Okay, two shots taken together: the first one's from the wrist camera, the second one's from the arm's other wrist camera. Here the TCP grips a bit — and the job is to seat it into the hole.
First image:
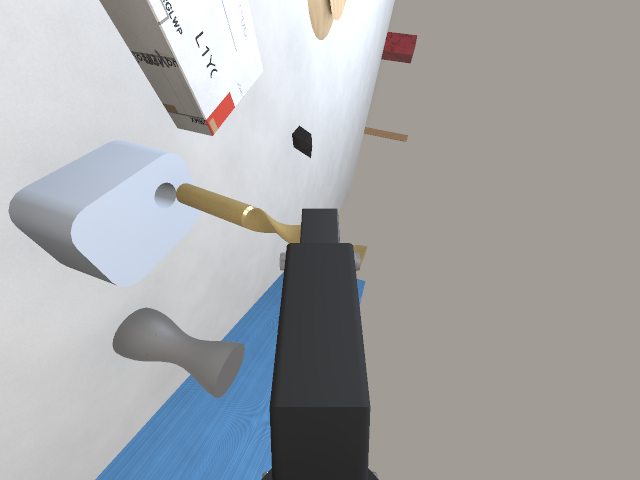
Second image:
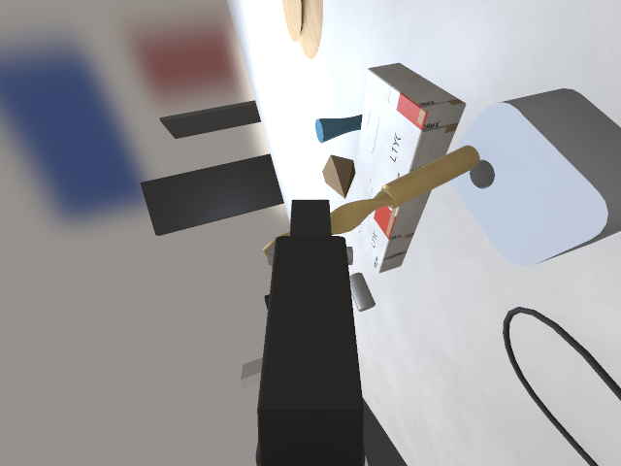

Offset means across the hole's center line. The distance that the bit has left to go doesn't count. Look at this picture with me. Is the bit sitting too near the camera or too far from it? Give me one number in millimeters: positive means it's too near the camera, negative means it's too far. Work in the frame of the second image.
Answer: -1.0 mm
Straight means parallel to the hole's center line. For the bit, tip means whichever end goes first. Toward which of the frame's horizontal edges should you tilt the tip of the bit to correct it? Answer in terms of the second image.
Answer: Toward the bottom edge
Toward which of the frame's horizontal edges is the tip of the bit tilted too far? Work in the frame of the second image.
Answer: Toward the top edge
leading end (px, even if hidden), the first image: [183, 192]
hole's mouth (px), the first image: [165, 195]
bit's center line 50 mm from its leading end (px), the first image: [267, 223]
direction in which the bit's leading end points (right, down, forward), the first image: [-0.88, -0.32, 0.34]
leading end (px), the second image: [470, 156]
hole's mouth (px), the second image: [481, 174]
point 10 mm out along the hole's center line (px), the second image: [461, 180]
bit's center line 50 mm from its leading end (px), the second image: [368, 207]
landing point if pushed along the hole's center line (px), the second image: [475, 155]
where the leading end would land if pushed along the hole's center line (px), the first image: [179, 191]
